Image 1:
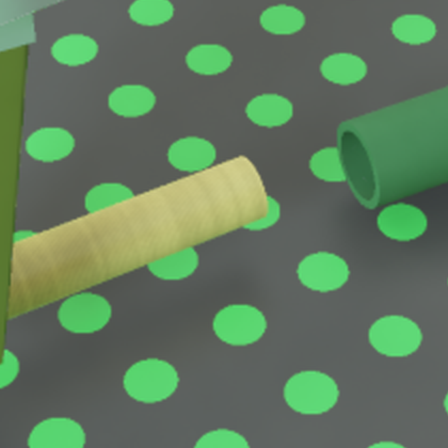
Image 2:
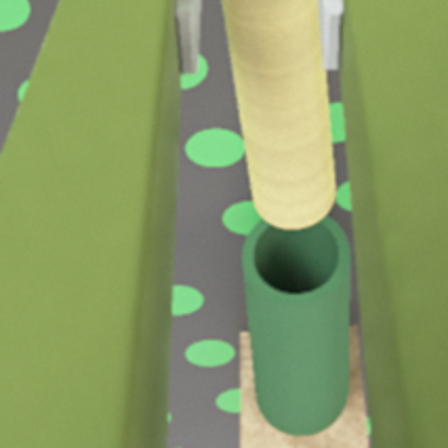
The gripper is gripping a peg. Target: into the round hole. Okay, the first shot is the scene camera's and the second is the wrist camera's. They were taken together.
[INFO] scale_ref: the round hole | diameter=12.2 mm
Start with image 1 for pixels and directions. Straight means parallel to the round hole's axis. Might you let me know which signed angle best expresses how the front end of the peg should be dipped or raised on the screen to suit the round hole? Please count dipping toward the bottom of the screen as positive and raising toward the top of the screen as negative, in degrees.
+2°
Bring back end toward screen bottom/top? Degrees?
Toward screen top, 2°
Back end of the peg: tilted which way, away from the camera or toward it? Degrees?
Toward the camera, 2°
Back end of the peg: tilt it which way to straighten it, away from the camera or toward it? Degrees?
Away from the camera, 2°
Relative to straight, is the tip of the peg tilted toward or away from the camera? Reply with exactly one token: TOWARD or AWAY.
AWAY
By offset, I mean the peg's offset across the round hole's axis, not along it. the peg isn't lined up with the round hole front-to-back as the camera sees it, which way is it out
forward, toward the camera
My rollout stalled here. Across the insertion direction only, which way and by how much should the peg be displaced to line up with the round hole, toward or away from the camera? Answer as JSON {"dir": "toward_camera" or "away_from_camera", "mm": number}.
{"dir": "away_from_camera", "mm": 3}
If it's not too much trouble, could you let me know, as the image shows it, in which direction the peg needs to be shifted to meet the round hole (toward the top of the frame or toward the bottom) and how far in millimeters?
Toward the bottom of the frame, 2 mm
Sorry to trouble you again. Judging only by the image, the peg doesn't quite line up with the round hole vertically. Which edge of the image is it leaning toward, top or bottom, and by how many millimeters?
Top, 2 mm
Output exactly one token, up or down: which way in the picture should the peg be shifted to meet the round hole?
down
